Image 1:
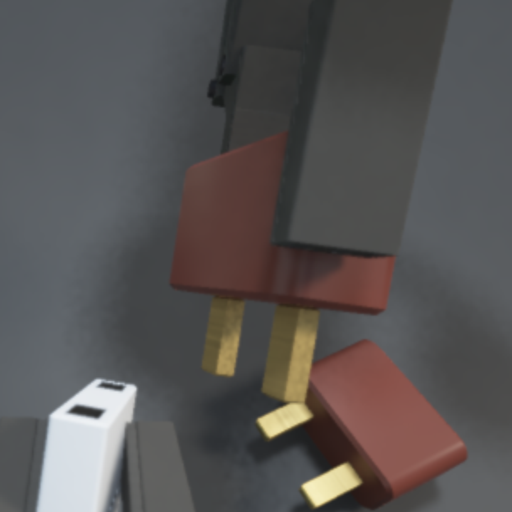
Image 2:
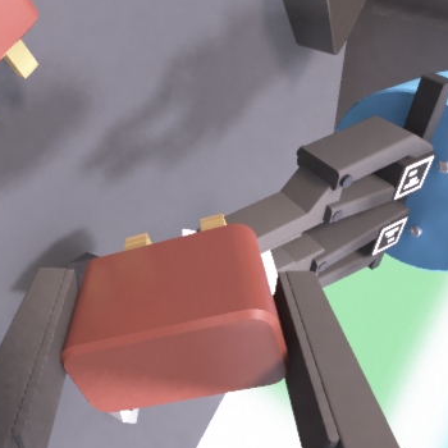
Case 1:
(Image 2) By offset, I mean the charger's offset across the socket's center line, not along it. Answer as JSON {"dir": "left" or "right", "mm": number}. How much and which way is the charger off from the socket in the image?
{"dir": "left", "mm": 15}

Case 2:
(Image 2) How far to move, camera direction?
29 mm away from the camera.

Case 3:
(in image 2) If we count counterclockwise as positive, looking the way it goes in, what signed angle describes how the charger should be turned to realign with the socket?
-28°

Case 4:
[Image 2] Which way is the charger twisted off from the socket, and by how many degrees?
Counterclockwise, 28°

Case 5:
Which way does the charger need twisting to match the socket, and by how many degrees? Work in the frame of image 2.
Clockwise, 28°

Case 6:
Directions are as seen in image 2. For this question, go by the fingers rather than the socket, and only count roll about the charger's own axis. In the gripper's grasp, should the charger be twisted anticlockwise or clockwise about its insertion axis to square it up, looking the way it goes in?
Clockwise

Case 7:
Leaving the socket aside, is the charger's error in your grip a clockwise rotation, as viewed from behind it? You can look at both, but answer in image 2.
No

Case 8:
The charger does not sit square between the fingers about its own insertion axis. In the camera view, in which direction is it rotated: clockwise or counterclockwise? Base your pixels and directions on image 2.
Counterclockwise
